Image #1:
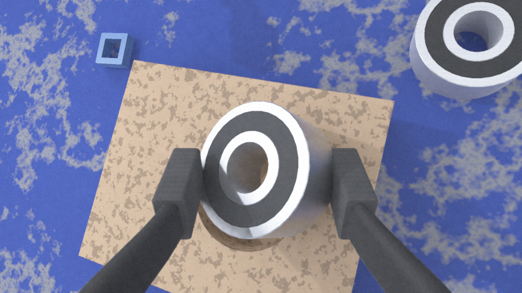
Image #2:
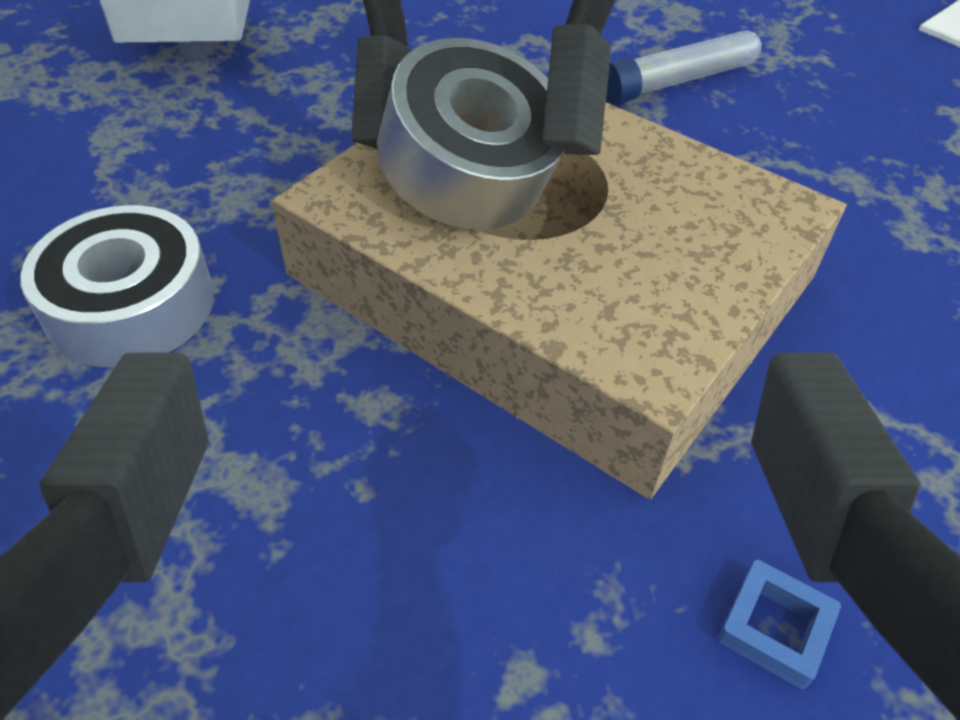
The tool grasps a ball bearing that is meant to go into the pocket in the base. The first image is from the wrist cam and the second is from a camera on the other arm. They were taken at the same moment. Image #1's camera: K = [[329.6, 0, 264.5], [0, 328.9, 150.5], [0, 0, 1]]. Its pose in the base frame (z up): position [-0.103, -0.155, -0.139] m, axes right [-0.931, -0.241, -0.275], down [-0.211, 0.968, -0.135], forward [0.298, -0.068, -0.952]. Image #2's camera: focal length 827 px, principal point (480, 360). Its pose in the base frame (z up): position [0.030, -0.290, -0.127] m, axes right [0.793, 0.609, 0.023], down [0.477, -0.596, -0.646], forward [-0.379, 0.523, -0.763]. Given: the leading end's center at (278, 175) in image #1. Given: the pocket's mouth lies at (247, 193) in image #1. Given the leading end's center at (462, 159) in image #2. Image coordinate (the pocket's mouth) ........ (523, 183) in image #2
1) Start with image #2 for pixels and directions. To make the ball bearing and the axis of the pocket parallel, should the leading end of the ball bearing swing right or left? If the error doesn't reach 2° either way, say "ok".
Right

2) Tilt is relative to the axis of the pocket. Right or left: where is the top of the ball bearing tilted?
right

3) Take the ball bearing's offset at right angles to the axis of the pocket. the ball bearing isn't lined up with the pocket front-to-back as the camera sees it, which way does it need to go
back, away from the camera

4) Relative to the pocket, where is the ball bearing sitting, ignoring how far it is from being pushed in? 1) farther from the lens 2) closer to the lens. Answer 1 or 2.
2

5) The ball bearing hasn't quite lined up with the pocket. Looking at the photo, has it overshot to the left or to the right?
It has overshot to the left.

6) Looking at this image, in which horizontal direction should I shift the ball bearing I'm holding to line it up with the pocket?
To the right.

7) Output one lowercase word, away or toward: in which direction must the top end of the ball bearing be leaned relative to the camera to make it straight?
away

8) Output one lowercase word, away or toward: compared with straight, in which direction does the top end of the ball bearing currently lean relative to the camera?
toward

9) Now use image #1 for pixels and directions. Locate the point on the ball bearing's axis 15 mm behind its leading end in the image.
(253, 169)

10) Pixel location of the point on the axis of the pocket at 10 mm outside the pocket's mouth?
(237, 193)

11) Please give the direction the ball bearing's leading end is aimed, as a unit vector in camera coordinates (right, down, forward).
[0.56, 0.19, 0.80]

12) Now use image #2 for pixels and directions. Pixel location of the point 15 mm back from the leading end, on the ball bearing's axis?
(479, 116)

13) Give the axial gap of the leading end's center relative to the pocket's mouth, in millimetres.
7.0 mm

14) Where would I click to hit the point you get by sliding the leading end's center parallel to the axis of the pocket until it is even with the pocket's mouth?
(462, 182)

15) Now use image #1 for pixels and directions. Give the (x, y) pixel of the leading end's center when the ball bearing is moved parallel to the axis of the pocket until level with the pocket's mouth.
(283, 176)
